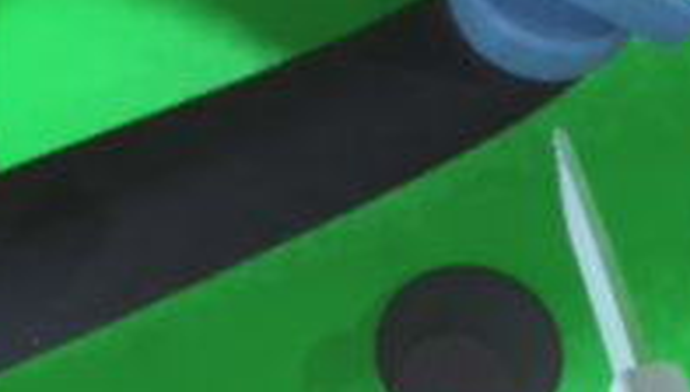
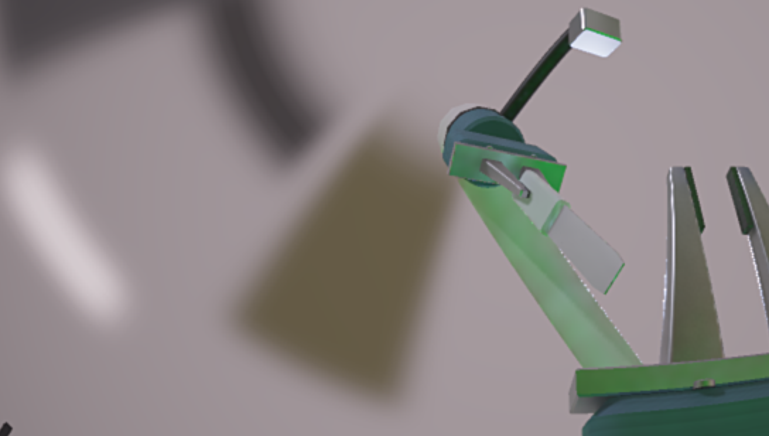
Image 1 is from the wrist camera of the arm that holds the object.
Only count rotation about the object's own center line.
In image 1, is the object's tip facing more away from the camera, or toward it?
Away
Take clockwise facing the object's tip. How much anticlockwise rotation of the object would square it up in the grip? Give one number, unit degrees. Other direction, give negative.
+15
